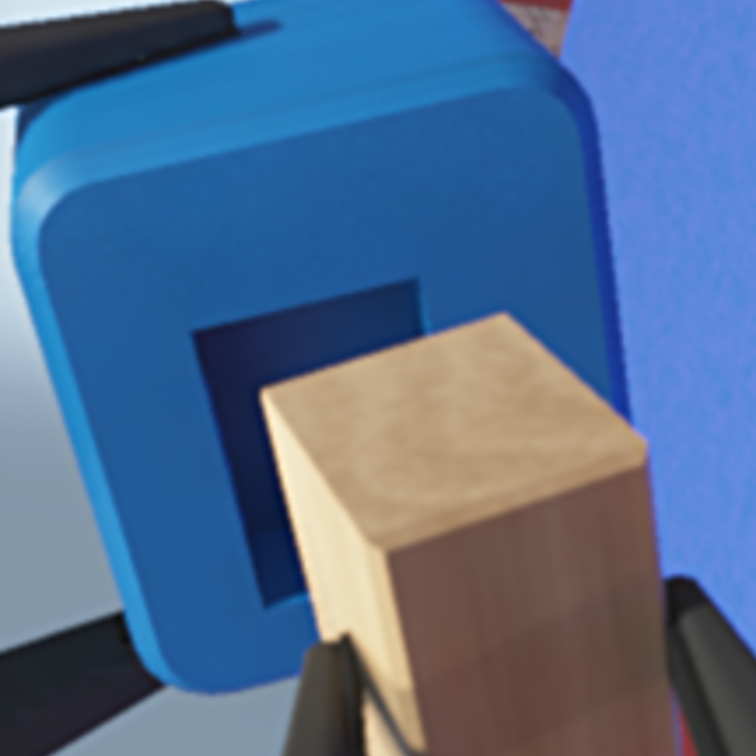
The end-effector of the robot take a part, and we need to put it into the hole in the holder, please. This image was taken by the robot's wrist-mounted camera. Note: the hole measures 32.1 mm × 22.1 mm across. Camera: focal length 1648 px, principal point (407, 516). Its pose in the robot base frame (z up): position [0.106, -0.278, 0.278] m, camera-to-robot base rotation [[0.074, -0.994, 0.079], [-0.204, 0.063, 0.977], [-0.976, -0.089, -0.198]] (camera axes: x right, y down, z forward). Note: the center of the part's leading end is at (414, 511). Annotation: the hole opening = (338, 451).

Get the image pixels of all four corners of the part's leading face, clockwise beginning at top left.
(271, 392), (492, 322), (539, 615), (343, 685)
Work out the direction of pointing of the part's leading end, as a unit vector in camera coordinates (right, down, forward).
[-0.33, -0.44, 0.83]
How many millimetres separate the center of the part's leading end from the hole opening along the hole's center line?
28.6 mm
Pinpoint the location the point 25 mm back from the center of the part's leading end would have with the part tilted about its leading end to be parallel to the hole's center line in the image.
(484, 691)
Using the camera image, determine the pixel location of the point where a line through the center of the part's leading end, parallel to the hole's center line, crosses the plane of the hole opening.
(358, 365)
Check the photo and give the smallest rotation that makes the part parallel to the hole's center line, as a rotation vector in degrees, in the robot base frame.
[-7, 5, -3]
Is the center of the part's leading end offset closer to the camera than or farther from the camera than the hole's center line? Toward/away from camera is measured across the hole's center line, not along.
Closer
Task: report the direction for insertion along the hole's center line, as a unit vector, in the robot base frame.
[0.54, 0.84, 0.06]
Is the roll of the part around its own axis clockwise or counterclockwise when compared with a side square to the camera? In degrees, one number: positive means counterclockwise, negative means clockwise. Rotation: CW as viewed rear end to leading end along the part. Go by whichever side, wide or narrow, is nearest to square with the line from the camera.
-22
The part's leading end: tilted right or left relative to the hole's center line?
Left
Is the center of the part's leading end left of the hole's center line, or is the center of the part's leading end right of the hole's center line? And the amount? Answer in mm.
Right, 4.6 mm
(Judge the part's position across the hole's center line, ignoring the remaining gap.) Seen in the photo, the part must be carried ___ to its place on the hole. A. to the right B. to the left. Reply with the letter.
B
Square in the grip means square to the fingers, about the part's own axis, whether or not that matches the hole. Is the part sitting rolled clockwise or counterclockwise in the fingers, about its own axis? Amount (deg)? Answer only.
0 deg
